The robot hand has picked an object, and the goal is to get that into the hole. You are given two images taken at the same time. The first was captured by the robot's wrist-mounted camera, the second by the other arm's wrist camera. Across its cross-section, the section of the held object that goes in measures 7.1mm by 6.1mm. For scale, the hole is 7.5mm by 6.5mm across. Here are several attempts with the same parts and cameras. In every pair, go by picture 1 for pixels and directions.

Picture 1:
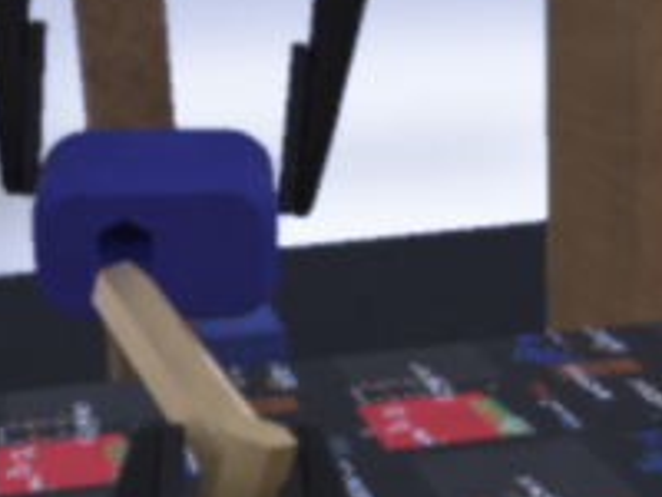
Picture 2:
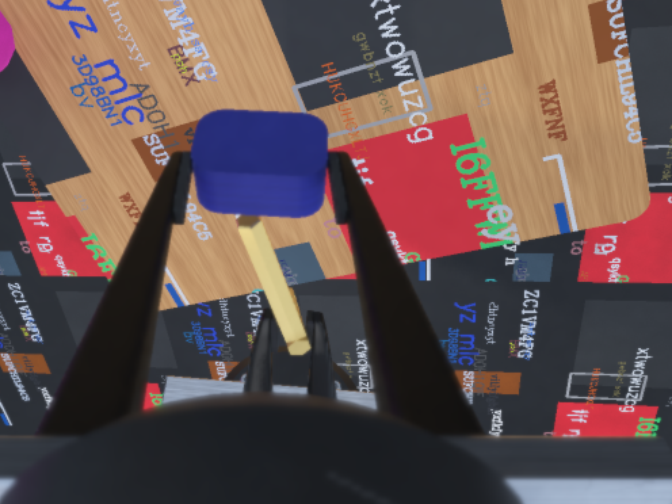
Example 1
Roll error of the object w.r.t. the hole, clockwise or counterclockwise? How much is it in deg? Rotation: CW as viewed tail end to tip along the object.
17 degrees clockwise
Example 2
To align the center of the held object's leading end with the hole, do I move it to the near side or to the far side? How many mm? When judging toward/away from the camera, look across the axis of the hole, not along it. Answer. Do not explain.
0.1 mm to the far side
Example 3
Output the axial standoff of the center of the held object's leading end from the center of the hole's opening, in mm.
11.0

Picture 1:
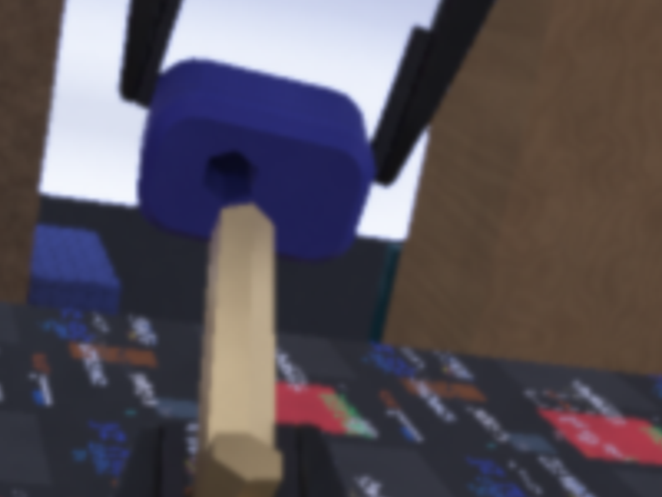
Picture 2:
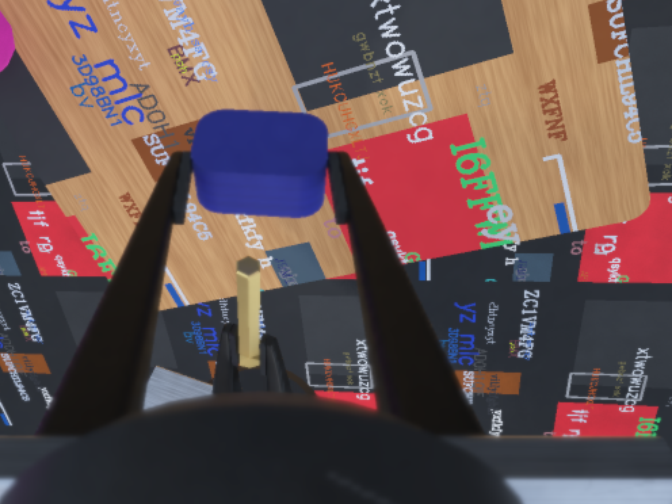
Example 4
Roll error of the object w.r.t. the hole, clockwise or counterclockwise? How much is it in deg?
6 degrees clockwise
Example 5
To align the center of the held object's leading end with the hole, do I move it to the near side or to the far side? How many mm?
4.7 mm to the far side
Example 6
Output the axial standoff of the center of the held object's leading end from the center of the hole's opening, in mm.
24.6

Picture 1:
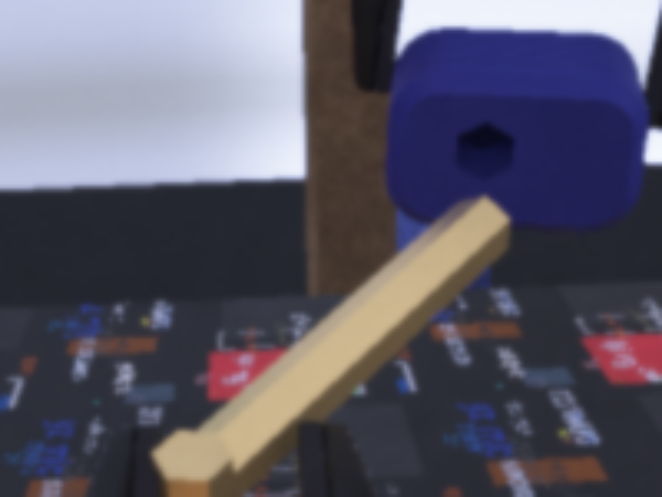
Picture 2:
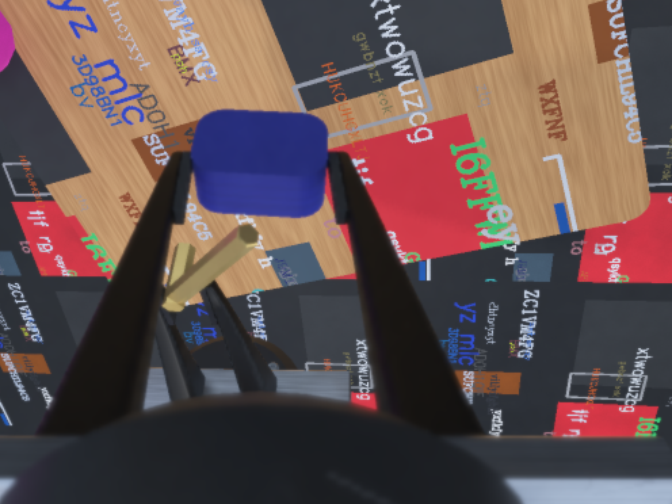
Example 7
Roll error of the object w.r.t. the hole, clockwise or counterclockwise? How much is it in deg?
0 degrees
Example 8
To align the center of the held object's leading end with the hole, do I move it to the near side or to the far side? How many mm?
0.0 mm
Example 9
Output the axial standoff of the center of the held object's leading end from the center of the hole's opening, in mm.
17.6

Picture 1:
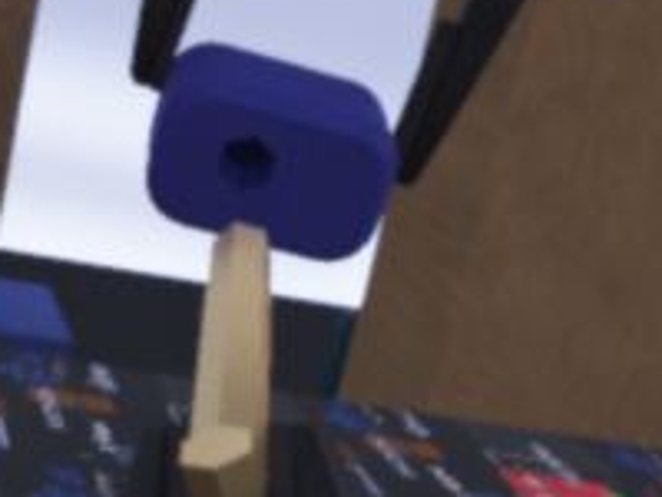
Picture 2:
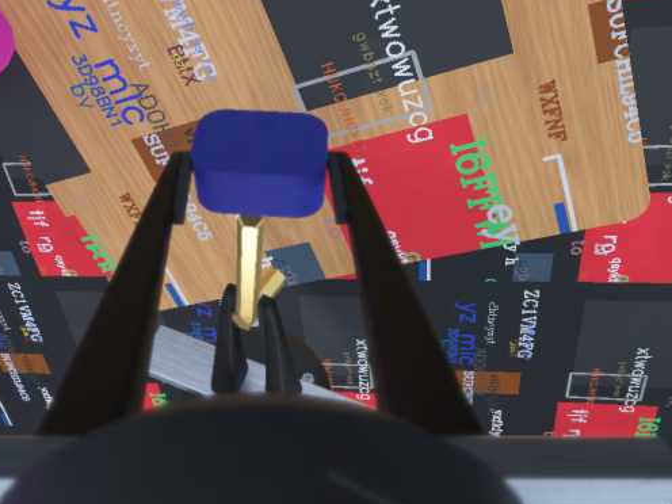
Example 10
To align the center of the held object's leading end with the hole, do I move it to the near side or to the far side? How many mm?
3.8 mm to the near side
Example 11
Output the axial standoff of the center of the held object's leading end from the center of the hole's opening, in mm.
15.8

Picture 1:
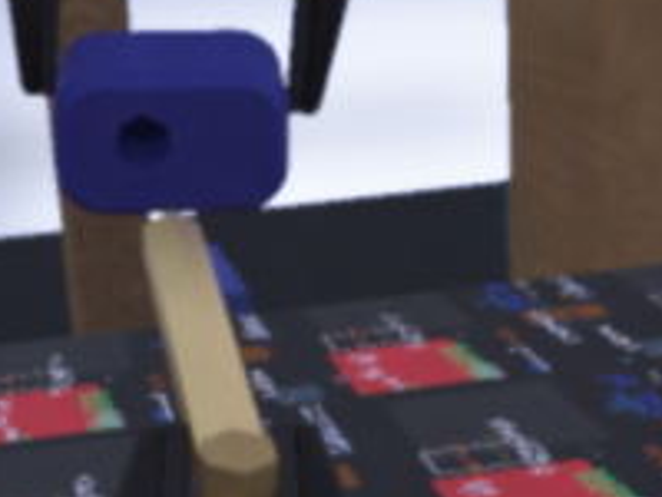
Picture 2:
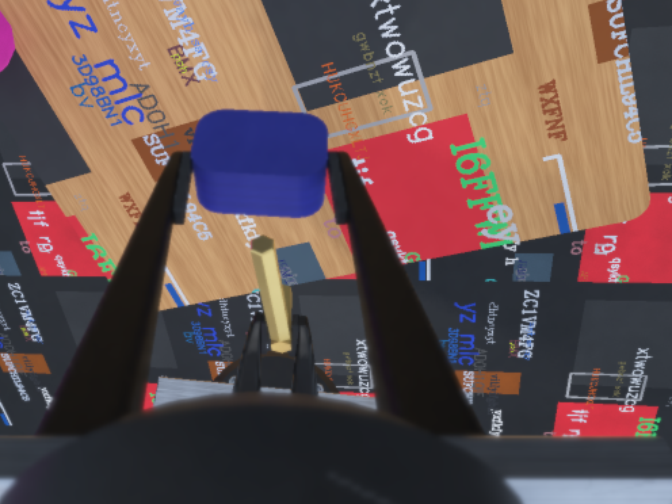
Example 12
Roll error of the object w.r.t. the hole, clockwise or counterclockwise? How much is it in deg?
3 degrees clockwise
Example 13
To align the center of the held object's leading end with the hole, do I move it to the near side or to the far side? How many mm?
1.4 mm to the near side
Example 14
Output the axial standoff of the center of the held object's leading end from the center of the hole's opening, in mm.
23.6

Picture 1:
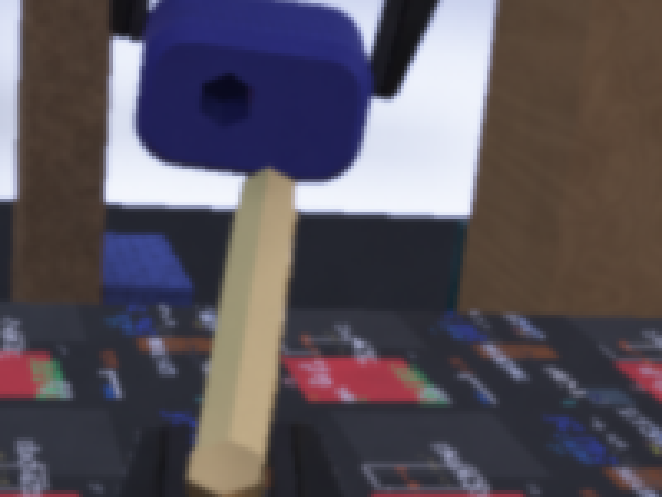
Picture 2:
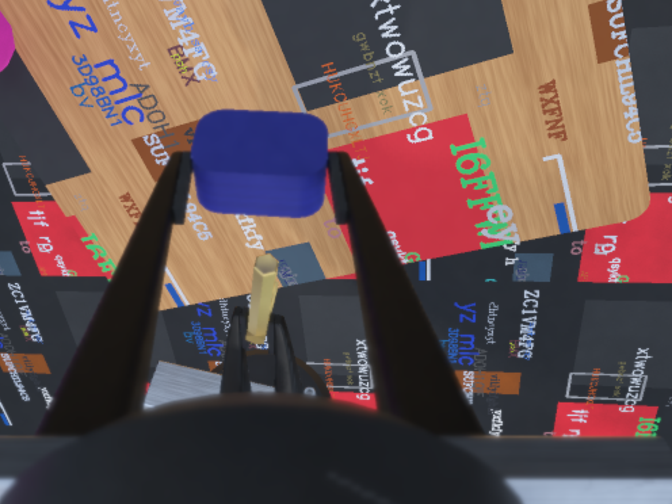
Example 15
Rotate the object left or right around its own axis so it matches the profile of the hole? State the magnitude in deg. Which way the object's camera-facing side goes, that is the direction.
9 degrees right
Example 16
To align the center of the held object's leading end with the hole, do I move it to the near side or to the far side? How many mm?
0.4 mm to the far side
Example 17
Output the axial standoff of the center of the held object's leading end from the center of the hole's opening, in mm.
28.8
